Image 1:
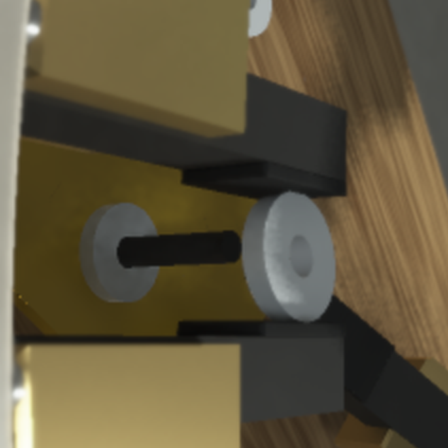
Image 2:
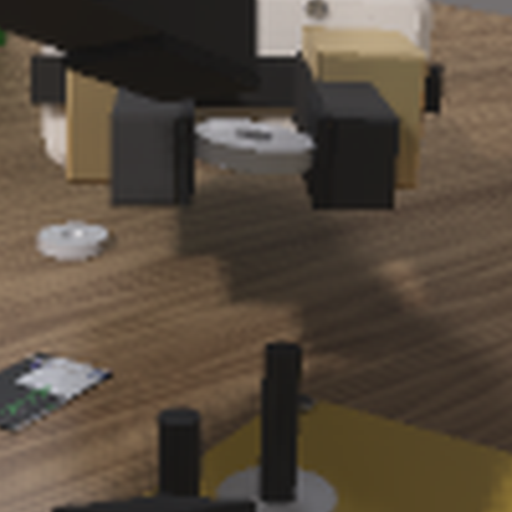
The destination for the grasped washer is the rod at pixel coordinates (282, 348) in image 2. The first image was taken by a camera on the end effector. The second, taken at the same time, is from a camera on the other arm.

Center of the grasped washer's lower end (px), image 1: [278, 259]
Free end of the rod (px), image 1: [232, 246]
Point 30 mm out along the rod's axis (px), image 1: [367, 240]
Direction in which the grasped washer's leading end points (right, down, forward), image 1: [-0.91, 0.10, 0.41]
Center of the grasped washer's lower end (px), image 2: [251, 158]
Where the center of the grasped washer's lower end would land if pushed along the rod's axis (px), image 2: [246, 300]
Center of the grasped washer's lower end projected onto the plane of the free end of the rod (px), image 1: [155, 264]

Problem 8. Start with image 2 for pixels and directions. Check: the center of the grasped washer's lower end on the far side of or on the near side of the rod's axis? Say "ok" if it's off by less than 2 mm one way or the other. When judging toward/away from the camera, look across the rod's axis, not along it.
Far side

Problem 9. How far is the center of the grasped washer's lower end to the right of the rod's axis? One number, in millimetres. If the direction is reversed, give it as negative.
-7

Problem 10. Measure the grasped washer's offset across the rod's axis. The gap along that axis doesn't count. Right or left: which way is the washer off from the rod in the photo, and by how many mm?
Left, 7 mm

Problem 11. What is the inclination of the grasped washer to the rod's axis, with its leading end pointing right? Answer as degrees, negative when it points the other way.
-5
